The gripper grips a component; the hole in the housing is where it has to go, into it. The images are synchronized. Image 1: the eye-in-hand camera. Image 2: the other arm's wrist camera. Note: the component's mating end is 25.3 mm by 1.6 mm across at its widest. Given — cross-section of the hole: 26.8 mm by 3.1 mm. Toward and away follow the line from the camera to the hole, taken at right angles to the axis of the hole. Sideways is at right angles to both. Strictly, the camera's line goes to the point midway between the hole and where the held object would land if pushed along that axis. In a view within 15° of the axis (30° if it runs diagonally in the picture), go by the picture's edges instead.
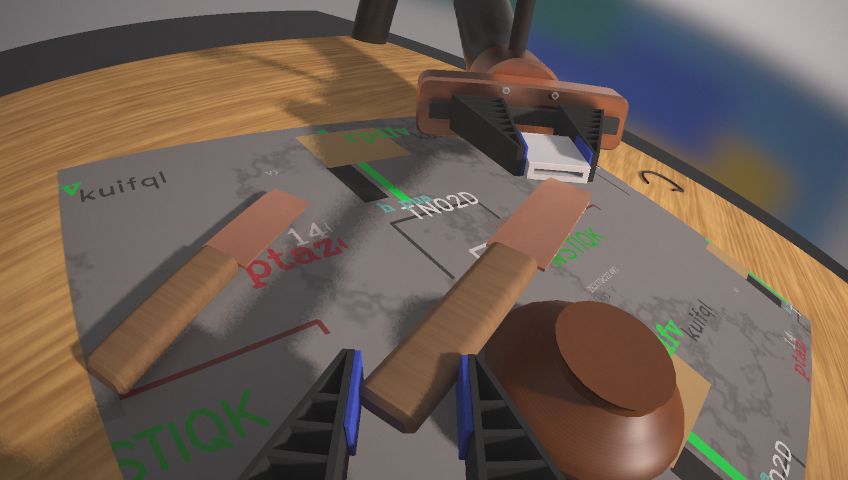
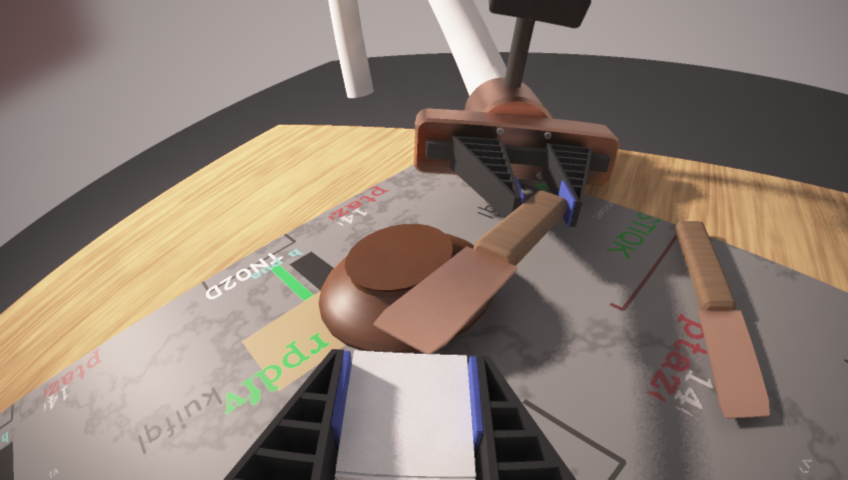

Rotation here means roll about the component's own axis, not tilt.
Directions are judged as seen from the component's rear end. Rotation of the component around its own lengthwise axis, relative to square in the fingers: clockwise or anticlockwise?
anticlockwise
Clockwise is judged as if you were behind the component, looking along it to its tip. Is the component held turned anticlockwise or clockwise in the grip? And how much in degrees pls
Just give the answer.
2° anticlockwise
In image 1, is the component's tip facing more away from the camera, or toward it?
away
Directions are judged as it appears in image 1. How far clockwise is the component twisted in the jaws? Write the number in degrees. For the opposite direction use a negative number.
-2
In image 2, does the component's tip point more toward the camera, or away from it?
toward
